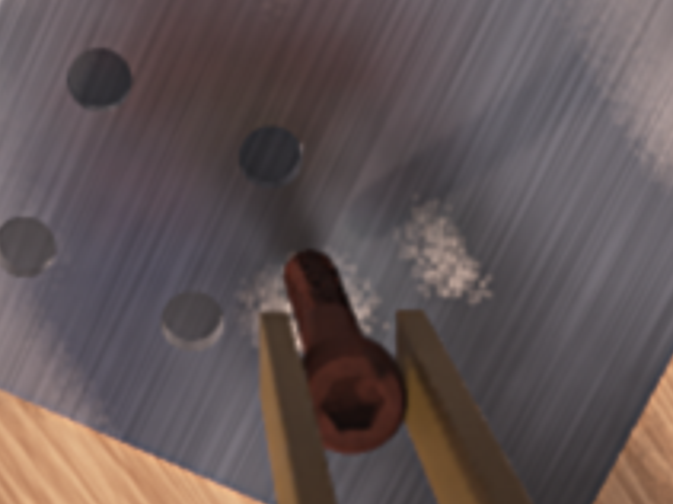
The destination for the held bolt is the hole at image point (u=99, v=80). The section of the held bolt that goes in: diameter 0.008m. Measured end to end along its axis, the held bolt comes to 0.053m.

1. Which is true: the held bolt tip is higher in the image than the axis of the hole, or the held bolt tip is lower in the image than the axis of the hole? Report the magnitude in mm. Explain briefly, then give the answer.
Tip at (310, 274), hole at (99, 80)
Gap along the axis ≈ 9.0 mm
Pushed straight in, it lands at (304, 258)
Its miss has a component of 178.4 px down in the image
Scale that way ≈ 6.63 px/mm
Offset = 178.4 / 6.63 = 26.9 mm
So: Lower, 26.9 mm
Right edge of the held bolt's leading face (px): (336, 274)
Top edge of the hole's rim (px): (99, 47)
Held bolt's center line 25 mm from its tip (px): (327, 326)
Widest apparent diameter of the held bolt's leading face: 53 px
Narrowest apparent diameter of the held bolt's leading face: 51 px
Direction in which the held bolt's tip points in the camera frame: [0.01, -0.19, 0.98]
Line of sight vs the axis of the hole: 8°
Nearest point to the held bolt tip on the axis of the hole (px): (96, 88)
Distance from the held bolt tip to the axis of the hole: 40.7 mm
